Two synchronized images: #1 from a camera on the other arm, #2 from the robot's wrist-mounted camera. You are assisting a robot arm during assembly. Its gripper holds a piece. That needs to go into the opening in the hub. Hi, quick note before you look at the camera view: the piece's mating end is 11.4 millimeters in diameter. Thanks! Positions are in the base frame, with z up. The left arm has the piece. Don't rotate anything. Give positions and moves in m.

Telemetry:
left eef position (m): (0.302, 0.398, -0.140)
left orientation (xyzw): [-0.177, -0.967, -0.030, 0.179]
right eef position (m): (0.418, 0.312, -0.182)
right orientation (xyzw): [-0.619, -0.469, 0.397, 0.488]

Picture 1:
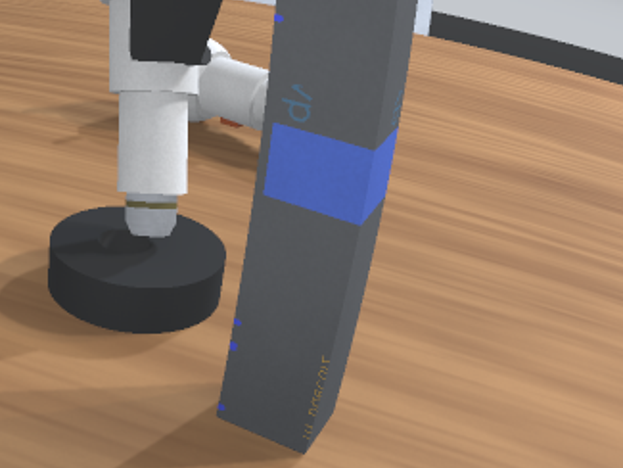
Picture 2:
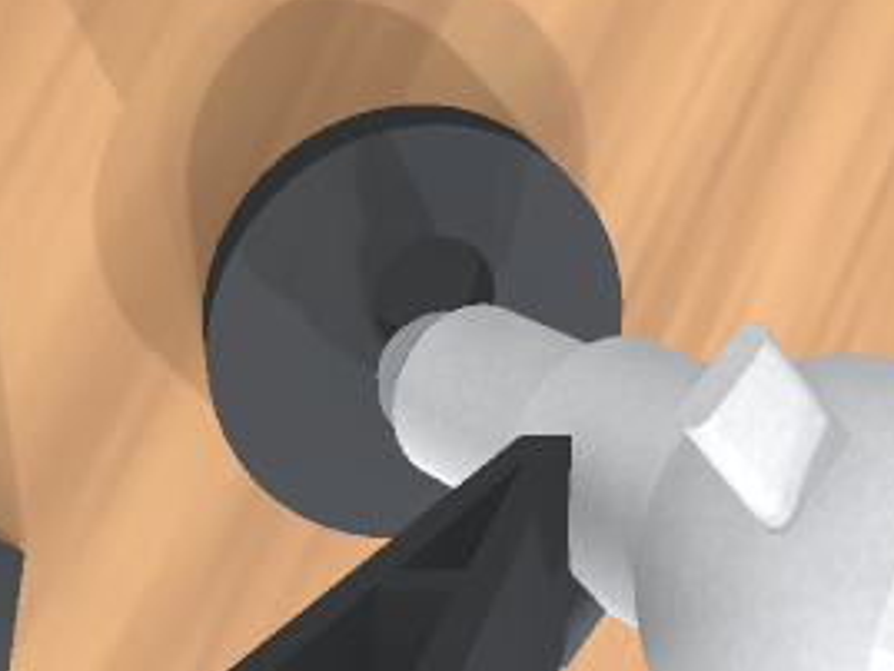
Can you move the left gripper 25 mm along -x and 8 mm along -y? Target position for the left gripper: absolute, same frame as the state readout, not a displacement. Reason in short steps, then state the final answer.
Now at (0.302, 0.398, -0.140)
Move by (-0.025, -0.008, 0.000)
x: 0.302 - 0.025 = 0.277
y: 0.398 - 0.008 = 0.390
z: -0.140 + 0.000 = -0.140
Answer: (0.277, 0.390, -0.140)
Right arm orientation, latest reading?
[-0.619, -0.469, 0.397, 0.488]
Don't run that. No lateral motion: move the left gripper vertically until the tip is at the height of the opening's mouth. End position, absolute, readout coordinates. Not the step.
(0.302, 0.398, -0.143)
